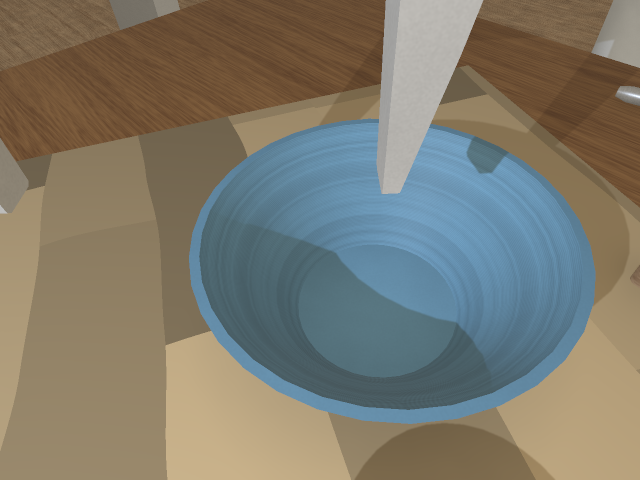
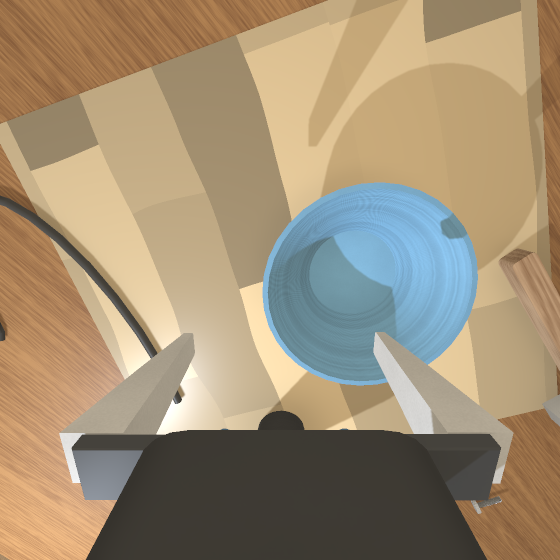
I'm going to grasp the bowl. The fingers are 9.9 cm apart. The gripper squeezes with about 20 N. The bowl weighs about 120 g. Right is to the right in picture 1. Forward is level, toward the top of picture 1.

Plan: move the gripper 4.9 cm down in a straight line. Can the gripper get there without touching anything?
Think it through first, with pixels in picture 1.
Path of the gripper's tip: (198, 190) to (232, 292)
Height above the table: 8.7 cm to 3.8 cm
Nothing is in the way.
Answer: Yes
